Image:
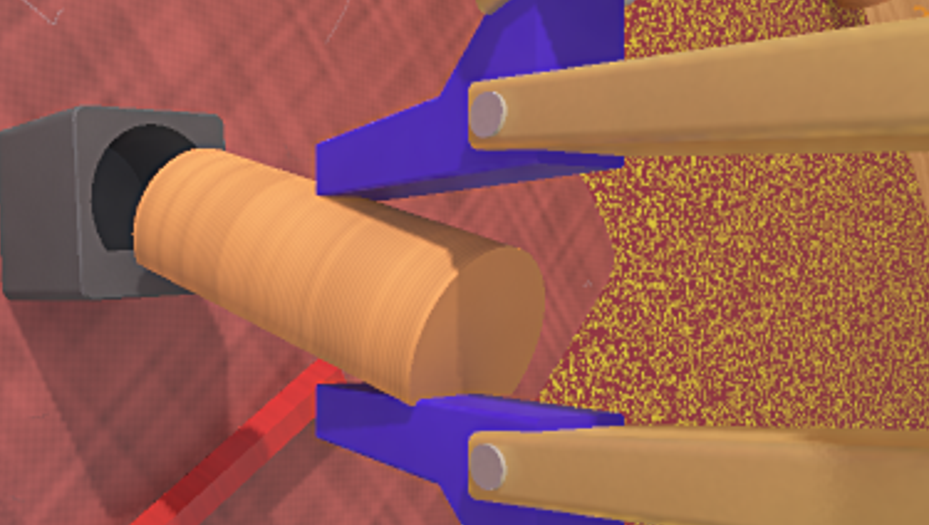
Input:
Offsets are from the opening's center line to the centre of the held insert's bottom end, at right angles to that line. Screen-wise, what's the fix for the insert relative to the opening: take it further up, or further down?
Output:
Take it further up on the screen.

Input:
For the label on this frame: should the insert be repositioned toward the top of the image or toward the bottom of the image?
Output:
Top

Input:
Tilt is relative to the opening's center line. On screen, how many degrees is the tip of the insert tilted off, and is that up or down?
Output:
19°, up

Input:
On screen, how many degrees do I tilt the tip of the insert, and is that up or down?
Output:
19°, down

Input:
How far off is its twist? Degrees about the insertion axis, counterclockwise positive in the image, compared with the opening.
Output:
-3

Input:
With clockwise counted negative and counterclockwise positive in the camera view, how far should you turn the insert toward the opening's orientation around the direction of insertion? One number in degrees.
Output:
+3°

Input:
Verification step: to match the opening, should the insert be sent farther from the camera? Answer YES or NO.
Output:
NO
